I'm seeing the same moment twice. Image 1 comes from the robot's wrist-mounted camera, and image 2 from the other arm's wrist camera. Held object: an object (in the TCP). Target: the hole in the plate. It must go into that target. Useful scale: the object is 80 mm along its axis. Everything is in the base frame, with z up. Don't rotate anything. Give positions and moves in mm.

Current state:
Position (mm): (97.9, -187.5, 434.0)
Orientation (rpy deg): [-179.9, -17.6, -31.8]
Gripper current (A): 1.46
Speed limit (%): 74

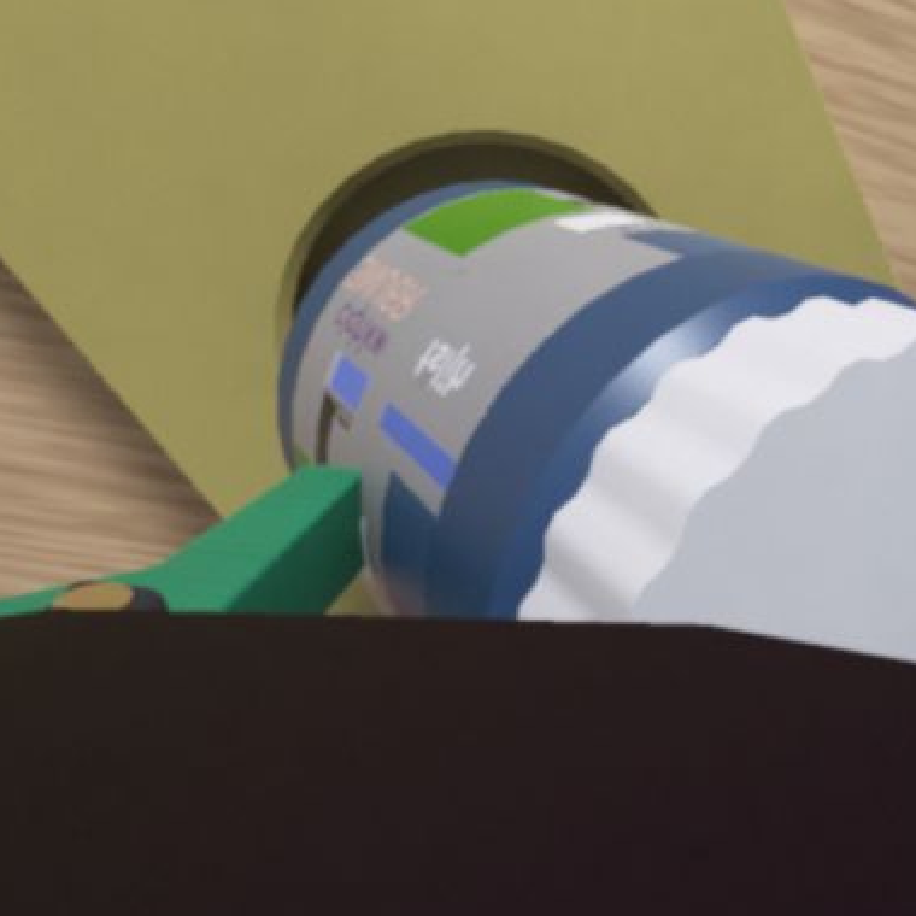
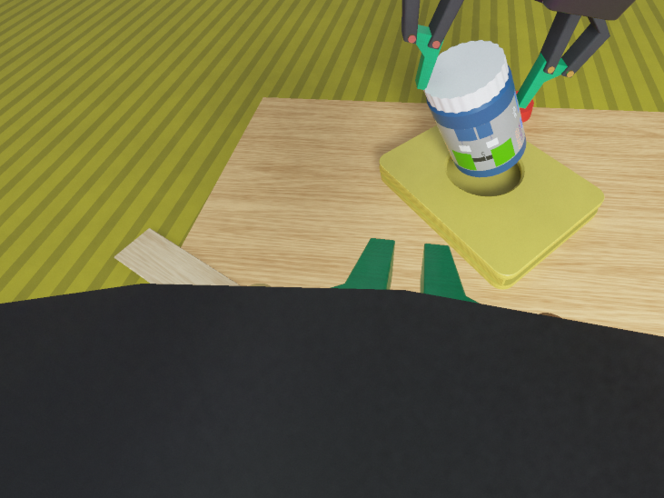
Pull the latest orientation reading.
[-179.9, -17.6, -31.8]
